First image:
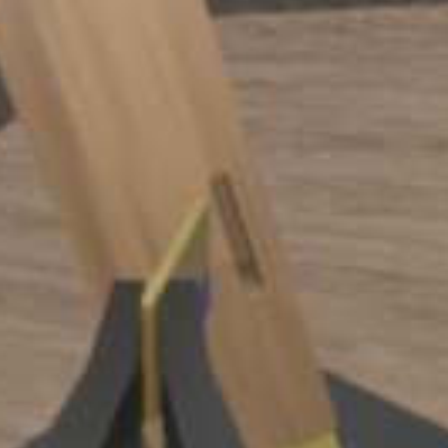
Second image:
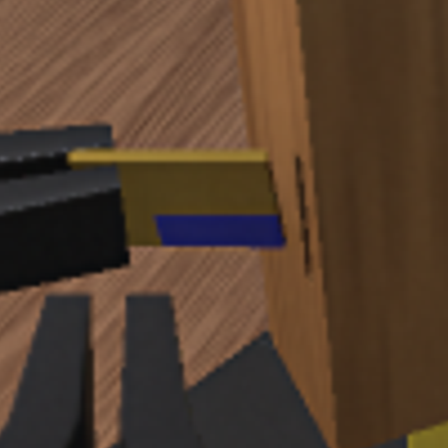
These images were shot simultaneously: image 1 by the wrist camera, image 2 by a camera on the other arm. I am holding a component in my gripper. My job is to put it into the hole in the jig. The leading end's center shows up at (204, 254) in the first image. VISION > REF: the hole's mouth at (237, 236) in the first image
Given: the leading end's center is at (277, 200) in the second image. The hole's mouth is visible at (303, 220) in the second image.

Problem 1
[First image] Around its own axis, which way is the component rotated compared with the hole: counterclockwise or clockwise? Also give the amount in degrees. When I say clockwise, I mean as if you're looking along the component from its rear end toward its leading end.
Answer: clockwise, 17 degrees
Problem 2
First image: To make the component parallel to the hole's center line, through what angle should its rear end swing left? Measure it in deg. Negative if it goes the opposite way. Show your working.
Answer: Leading end at (204, 254)
30 mm back along its center line: (152, 356)
If it were straight, that would be at (234, 337)
The difference has a component of 84.1 px left
At about 6.31 px/mm, that's 84.1 / 6.31 = 13.3 mm
Its rear end leans asin(13.3 / 30) = 26° that way, so its leading end points right
=> -26
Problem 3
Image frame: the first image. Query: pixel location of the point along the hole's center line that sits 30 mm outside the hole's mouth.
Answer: (272, 316)
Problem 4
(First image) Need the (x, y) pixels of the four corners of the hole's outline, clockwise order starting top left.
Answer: (207, 179), (226, 172), (265, 290), (247, 297)
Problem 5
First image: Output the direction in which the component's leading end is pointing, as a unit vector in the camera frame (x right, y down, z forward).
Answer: [0.27, -0.45, 0.85]
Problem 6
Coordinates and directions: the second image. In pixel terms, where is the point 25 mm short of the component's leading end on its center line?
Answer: (126, 200)
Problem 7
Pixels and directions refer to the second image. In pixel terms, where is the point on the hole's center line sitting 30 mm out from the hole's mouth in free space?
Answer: (121, 271)
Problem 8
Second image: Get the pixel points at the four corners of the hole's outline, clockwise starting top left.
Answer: (293, 149), (301, 161), (313, 288), (305, 275)
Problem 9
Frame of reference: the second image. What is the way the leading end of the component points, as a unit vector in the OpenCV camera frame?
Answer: [0.98, -0.01, -0.21]
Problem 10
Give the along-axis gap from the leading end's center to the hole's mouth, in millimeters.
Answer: 2.1 mm
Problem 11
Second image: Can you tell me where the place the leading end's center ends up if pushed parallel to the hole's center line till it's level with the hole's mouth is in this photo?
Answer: (289, 197)
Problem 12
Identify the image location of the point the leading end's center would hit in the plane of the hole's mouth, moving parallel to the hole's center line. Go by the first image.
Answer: (202, 248)
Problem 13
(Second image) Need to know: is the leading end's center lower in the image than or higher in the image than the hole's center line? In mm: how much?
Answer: higher, 4.2 mm
